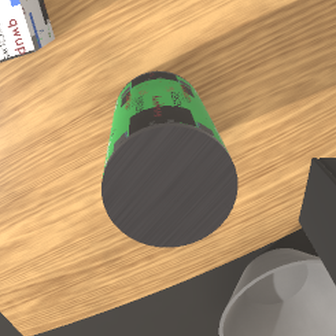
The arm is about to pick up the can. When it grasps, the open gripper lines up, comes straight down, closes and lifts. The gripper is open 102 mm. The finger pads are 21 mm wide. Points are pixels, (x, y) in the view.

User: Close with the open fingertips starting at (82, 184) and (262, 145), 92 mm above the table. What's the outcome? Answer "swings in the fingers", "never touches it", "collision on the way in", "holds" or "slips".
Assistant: holds
